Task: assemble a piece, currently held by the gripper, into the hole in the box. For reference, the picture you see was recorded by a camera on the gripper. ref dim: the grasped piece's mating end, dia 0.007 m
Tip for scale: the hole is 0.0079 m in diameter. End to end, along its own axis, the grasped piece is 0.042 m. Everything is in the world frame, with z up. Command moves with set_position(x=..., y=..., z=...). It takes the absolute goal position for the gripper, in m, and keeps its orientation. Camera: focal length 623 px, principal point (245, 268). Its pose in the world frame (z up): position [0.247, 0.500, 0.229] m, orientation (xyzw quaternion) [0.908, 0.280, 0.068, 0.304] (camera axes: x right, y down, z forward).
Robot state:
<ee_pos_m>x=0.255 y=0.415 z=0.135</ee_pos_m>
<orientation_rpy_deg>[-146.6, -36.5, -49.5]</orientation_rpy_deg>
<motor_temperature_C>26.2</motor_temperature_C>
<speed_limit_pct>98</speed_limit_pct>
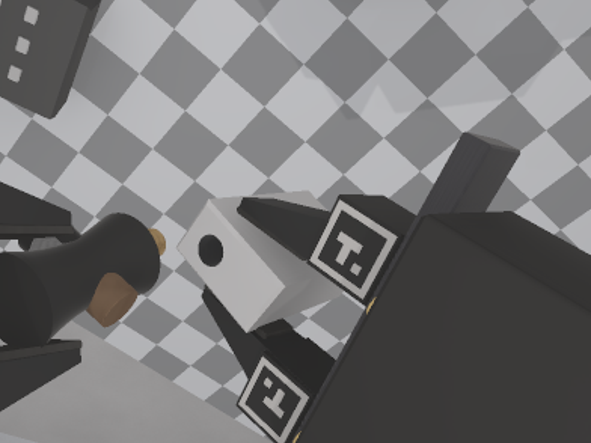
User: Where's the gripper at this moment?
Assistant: x=0.255 y=0.415 z=0.135

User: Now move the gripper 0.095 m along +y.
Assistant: set_position(x=0.255, y=0.510, z=0.135)
